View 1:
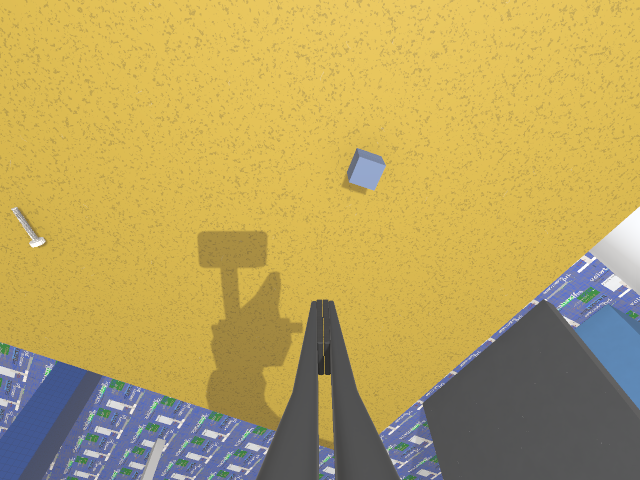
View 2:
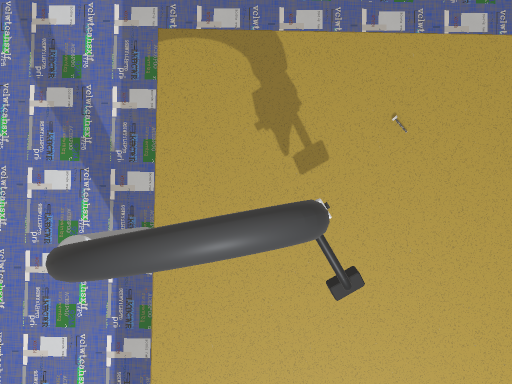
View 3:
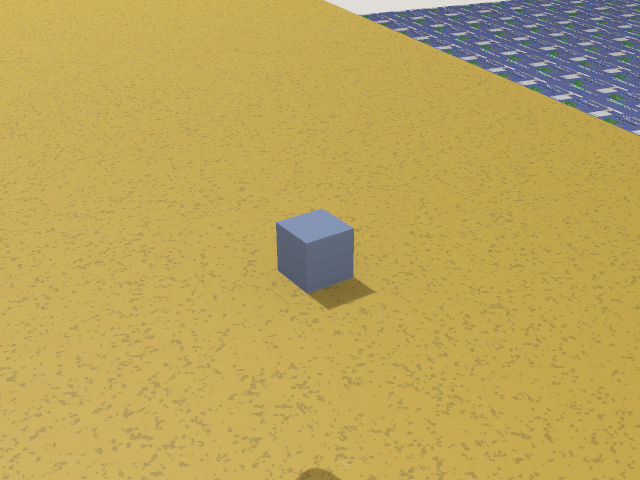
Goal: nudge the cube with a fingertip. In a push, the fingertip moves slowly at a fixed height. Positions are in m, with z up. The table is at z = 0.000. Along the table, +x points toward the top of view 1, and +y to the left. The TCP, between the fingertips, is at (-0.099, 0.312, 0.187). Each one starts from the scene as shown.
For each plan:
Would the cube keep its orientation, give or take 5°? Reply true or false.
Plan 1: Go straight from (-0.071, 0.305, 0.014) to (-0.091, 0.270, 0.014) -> false
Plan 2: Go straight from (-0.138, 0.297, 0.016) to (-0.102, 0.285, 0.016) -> false
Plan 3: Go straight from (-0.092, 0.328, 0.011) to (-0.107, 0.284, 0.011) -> false
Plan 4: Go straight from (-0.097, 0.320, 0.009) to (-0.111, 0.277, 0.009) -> false
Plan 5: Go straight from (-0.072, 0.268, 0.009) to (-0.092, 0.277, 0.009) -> false
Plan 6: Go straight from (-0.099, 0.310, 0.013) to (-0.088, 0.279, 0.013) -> false
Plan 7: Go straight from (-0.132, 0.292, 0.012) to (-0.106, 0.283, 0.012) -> false
